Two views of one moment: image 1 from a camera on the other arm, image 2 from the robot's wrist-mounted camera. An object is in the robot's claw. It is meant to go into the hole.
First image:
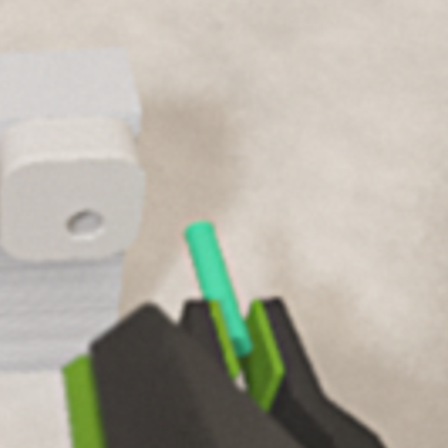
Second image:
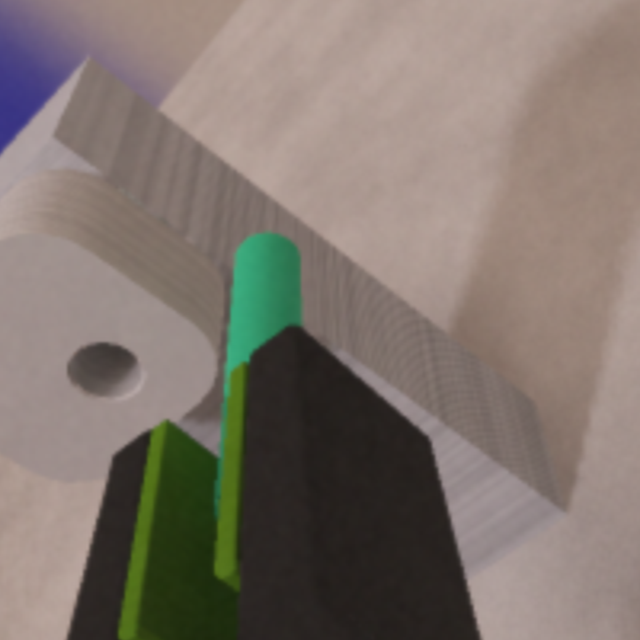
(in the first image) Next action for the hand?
Move the object 27.0 mm left and 9.3 mm closer to the camera. Then guide it straight in.
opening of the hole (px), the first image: x=85, y=225
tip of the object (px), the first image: x=199, y=231
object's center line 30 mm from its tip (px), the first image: x=227, y=324
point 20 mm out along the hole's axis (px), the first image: x=96, y=285
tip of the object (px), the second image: x=268, y=260
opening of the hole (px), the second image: x=106, y=372
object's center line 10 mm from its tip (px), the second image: x=266, y=313
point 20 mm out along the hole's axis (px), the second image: x=74, y=497
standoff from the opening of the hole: 1.9 mm
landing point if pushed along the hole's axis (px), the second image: x=268, y=250
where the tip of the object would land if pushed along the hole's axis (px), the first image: x=197, y=226
